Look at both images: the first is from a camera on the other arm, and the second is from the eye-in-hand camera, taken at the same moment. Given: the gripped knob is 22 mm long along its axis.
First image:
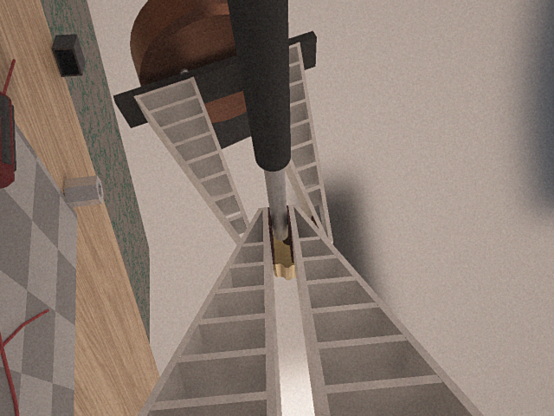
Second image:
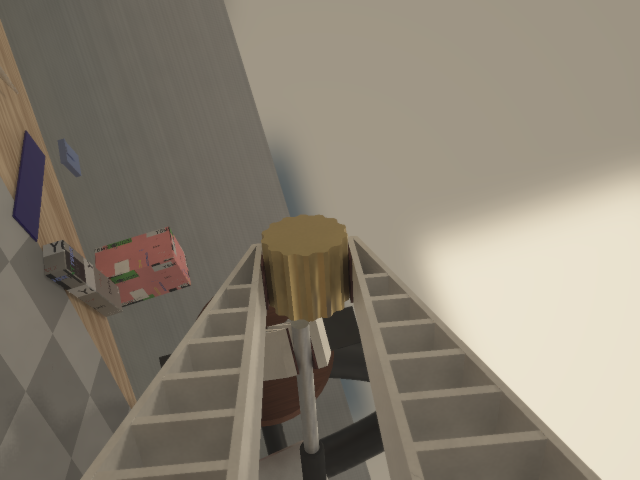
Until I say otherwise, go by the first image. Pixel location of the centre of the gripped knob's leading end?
(289, 238)

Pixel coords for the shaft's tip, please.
(280, 233)

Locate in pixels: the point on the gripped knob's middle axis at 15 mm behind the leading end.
(289, 248)

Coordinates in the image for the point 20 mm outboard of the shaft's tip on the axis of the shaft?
(282, 248)

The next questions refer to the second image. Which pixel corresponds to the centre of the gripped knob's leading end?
(309, 296)

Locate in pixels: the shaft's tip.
(300, 323)

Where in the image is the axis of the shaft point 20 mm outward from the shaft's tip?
(295, 271)

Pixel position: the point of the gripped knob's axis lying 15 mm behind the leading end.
(305, 255)

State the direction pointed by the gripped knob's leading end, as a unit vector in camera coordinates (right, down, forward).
[0.05, 0.87, 0.49]

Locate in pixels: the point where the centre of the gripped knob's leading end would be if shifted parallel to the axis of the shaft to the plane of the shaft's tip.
(311, 323)

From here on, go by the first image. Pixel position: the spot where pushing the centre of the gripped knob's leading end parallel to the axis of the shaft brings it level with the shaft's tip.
(288, 229)

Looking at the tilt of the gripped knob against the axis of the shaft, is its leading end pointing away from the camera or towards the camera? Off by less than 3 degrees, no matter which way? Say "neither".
neither

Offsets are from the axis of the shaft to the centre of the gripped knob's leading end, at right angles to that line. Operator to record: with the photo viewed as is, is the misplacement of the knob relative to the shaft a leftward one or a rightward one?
Rightward

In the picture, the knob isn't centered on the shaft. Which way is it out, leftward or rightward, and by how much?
Rightward, 3 mm

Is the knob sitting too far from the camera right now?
Yes
